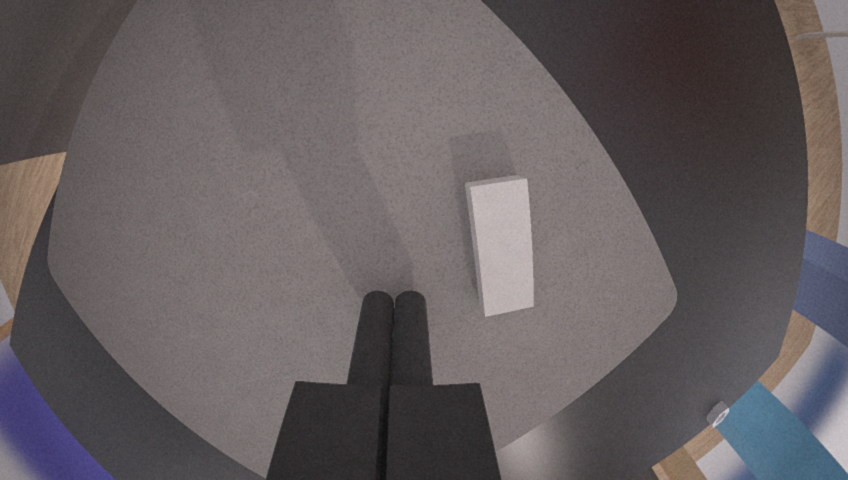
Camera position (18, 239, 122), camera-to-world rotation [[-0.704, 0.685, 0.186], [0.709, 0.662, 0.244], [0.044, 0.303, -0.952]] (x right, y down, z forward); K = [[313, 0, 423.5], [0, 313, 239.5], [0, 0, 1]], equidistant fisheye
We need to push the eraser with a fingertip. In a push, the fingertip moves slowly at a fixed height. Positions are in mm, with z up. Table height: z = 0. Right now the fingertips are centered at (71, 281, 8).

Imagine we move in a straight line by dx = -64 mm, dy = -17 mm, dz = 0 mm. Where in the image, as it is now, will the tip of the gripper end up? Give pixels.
(480, 171)

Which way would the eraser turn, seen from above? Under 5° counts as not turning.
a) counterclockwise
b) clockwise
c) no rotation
b

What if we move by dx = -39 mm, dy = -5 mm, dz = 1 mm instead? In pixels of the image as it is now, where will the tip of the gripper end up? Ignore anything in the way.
(455, 238)

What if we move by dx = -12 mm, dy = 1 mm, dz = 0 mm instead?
(417, 293)
